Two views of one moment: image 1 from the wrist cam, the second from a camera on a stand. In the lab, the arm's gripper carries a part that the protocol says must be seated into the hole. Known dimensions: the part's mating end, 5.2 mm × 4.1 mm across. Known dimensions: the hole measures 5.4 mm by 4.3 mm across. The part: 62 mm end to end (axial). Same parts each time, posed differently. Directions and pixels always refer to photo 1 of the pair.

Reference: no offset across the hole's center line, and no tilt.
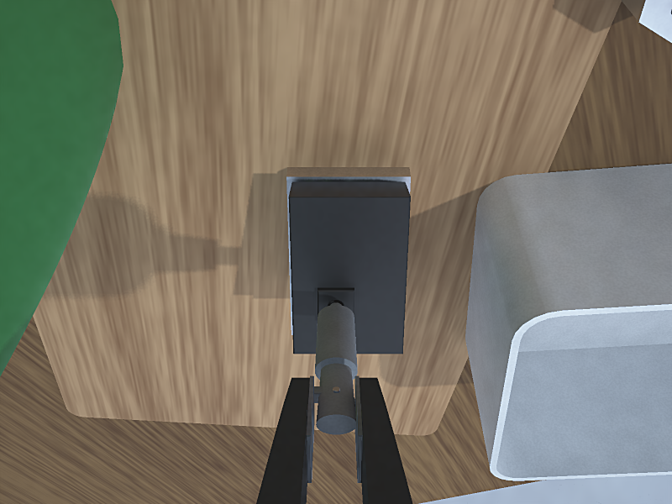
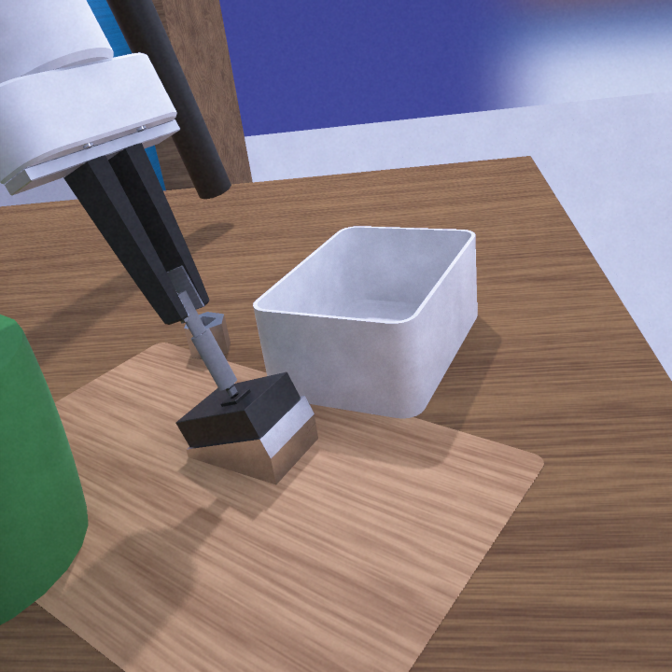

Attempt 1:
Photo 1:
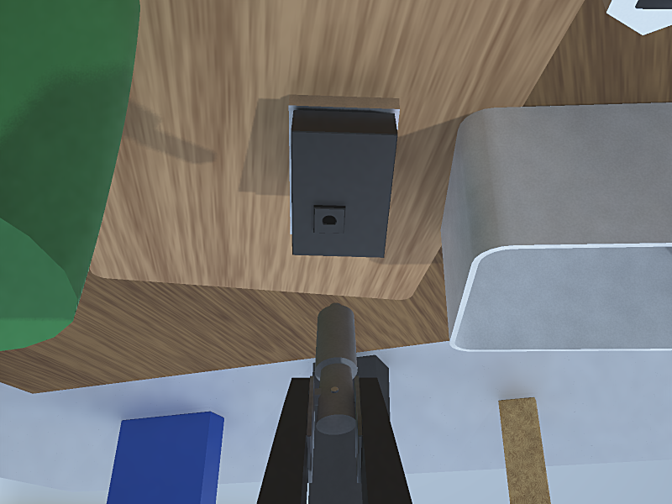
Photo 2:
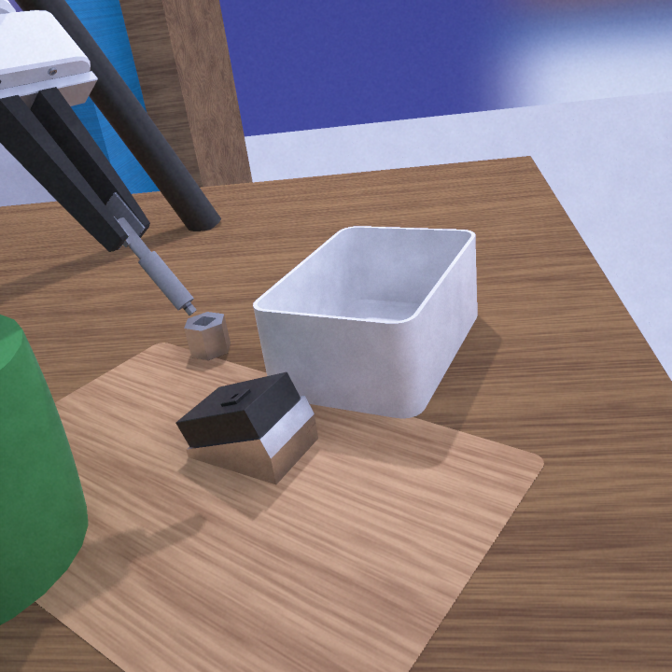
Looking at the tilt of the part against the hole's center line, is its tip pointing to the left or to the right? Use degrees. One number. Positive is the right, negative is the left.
0
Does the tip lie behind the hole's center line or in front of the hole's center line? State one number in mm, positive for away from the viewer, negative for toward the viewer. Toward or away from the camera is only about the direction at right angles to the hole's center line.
0.0
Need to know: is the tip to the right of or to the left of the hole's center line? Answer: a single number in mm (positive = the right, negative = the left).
2.7
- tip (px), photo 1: [335, 309]

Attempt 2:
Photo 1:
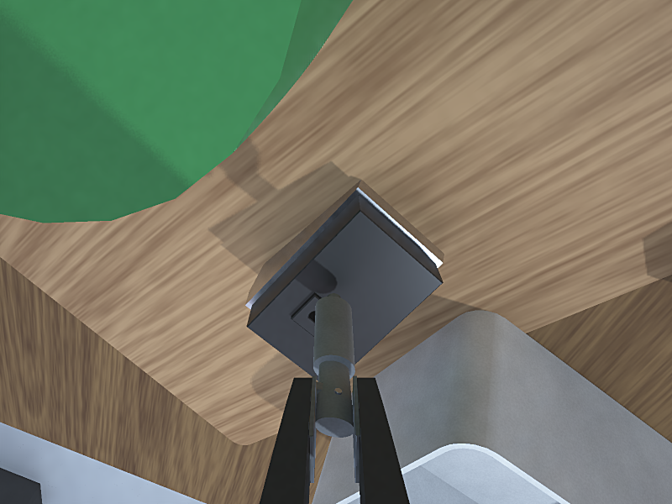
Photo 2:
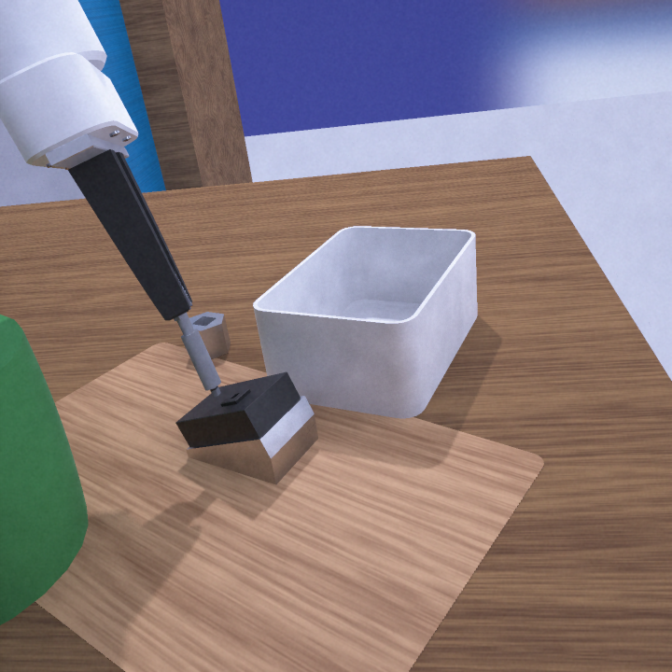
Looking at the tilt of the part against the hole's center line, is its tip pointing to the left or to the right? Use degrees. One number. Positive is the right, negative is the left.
0
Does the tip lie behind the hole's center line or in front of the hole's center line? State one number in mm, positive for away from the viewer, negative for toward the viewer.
-9.1
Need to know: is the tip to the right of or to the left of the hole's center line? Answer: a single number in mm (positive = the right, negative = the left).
5.8
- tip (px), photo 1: [333, 299]
